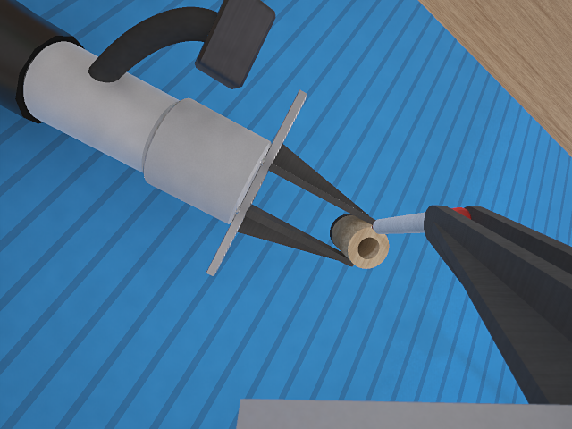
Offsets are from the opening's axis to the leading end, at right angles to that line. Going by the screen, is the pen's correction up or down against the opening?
The correction is down on the screen.
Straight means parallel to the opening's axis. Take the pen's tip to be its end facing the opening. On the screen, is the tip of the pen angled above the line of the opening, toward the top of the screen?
No
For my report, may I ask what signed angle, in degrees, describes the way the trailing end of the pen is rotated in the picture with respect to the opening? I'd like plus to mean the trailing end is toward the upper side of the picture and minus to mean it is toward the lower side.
+16.5°
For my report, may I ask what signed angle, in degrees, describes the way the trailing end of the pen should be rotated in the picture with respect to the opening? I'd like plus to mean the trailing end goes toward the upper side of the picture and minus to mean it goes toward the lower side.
-16.5°
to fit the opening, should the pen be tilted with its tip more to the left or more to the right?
left
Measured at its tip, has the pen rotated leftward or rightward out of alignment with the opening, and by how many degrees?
Rightward, 3.2°
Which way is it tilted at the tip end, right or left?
right
